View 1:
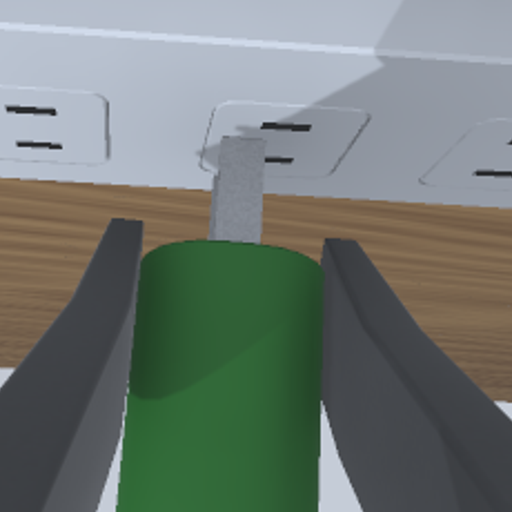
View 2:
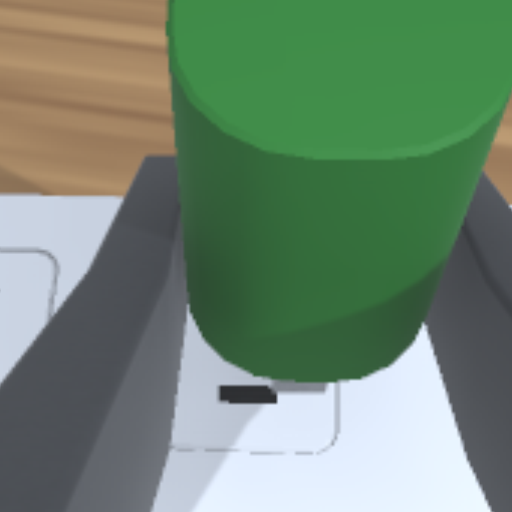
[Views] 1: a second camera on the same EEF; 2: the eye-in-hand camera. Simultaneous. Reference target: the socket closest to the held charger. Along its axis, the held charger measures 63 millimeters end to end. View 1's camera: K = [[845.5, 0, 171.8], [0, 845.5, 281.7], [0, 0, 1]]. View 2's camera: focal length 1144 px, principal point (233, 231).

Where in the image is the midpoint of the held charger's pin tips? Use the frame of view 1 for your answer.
(237, 159)
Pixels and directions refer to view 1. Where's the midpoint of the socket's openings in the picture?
(278, 144)
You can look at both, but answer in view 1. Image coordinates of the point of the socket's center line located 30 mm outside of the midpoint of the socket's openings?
(275, 339)
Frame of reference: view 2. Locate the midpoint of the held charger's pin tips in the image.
(298, 338)
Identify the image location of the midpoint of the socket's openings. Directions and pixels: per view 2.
(249, 347)
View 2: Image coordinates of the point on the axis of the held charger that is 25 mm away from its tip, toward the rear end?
(311, 246)
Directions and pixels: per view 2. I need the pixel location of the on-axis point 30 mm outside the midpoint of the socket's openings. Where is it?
(241, 215)
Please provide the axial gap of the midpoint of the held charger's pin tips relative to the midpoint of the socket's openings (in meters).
0.003
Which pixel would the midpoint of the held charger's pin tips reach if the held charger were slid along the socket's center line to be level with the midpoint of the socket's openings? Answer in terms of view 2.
(298, 349)
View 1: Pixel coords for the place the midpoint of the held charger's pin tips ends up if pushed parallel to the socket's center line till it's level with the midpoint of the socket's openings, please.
(238, 141)
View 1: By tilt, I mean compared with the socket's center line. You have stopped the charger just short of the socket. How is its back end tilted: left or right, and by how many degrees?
Left, 2°
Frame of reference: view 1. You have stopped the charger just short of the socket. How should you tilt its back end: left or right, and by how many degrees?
Right, 2°
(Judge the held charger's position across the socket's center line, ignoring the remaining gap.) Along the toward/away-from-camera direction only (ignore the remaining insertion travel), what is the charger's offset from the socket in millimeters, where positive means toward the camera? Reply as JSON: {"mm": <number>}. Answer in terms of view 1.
{"mm": 1}
